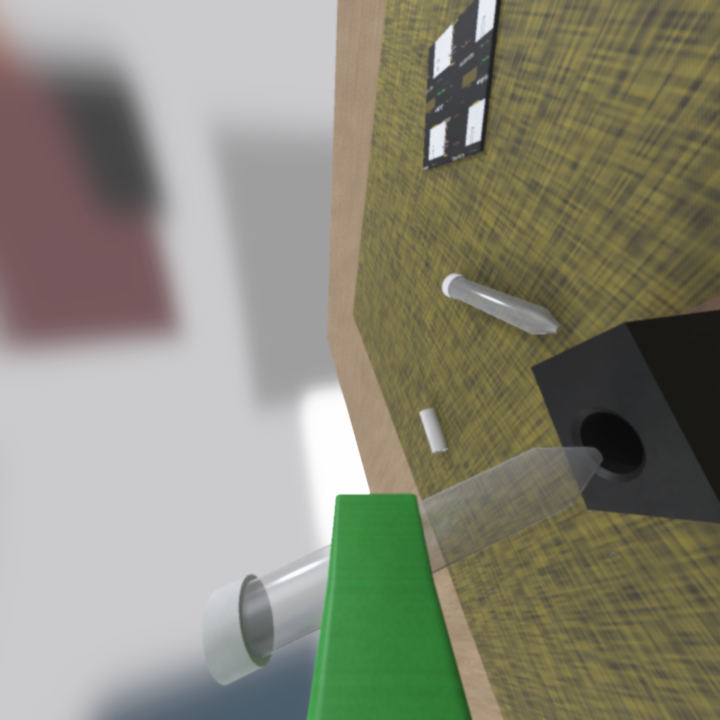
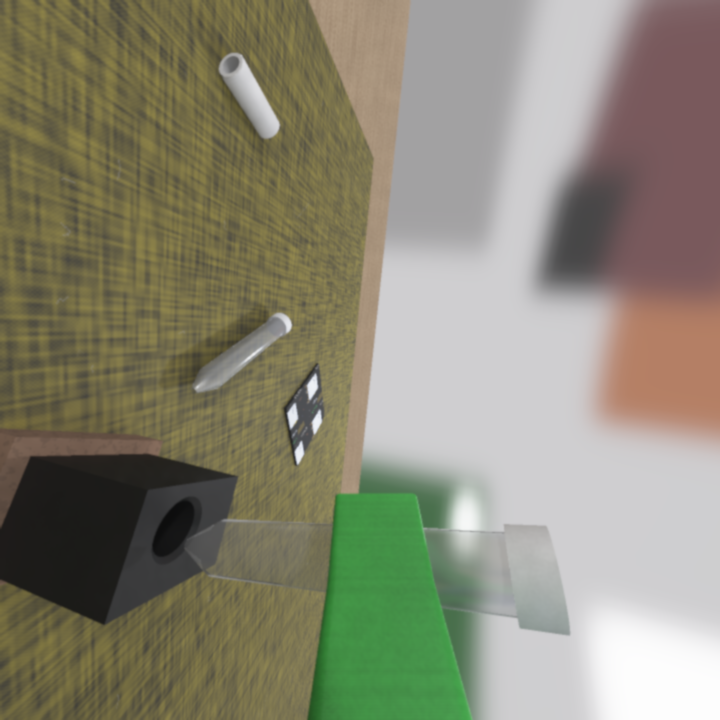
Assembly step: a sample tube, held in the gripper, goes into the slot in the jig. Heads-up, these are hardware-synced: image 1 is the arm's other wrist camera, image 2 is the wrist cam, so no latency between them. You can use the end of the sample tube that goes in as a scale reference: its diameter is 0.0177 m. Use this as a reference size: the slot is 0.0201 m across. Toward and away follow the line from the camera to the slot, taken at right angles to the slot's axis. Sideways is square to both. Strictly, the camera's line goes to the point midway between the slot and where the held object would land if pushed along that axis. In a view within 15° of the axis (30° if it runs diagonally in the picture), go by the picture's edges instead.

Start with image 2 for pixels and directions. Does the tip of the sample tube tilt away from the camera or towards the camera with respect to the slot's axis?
away
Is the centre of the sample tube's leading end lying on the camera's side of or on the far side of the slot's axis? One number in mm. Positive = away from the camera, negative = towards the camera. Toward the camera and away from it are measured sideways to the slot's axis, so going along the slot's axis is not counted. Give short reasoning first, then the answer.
Image 2: tip at [189, 544], slot at [179, 529]
Image 1: tip at [596, 454], slot at [604, 443]
Let g be the gap along the axis, d the offset away from image 2's camera, and s the offset downward in image 2
s ≈ 3.5 mm
In image 2 it looks 6.0 mm out along the axis: 0.82 g + 0.57 d - 0.01 s = 6.0
In image 1 it looks 2.3 mm across the axis (down is positive): -0.87 d + 0.49 s = 2.3
Solving: g = 7.8 mm, d = -0.7 mm
Final answer: -0.7
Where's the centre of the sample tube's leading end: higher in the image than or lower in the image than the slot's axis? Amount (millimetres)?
lower, 3.5 mm
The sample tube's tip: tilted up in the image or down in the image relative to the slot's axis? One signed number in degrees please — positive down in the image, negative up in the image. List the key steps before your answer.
Tip at [189, 544]
50 mm back along its center line: [302, 554]
If it were straight, that would be at [312, 584]
The difference has a component of 25.2 px up in the image
At about 3.7 px/mm, that's 25.2 / 3.7 = 6.8 mm
Its tail end leans asin(6.8 / 50) = 8° that way, so its tip points down in the image
Final answer: 8
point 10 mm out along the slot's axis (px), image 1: [579, 449]
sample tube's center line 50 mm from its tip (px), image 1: [451, 523]
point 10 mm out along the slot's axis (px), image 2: [200, 535]
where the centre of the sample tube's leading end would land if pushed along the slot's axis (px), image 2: [172, 538]
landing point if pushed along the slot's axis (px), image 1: [615, 449]
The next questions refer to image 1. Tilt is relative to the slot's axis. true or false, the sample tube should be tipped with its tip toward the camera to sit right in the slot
false
